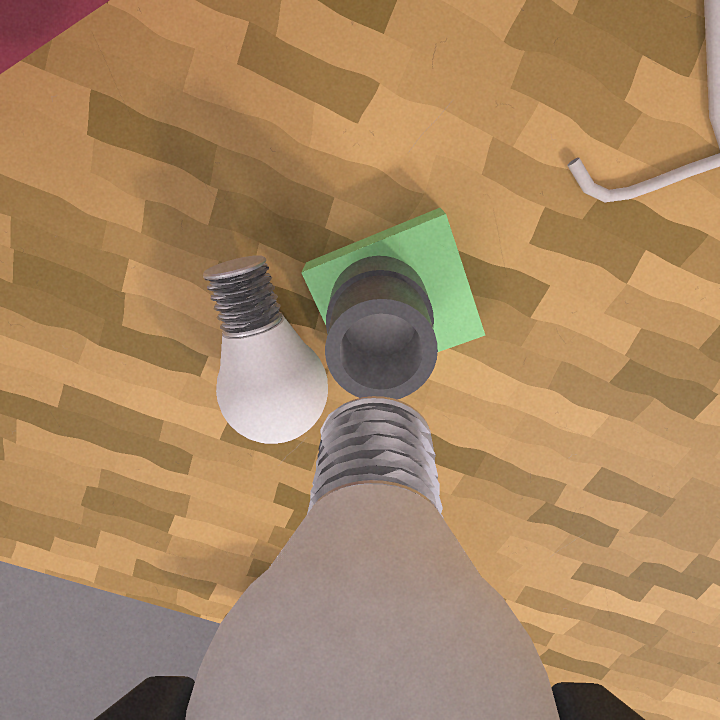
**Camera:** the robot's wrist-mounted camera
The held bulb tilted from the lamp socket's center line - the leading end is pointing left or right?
right
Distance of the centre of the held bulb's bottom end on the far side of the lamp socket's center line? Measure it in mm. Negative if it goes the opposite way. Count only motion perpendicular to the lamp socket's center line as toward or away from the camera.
-0.6
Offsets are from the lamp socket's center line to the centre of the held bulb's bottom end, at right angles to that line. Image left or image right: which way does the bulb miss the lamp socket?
Image left
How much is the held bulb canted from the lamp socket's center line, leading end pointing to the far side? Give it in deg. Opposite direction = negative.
-8
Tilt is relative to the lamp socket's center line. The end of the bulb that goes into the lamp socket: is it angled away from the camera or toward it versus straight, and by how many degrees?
Toward the camera, 8°
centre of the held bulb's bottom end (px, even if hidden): (376, 437)
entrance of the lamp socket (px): (381, 352)
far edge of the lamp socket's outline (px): (382, 389)
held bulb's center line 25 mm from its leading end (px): (374, 528)
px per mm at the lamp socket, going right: 3.1
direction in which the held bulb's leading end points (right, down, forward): [0.04, -0.54, 0.84]
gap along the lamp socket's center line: 48.6 mm
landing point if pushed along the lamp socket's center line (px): (374, 351)
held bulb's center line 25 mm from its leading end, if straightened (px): (377, 515)
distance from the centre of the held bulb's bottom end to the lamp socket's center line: 2.2 mm
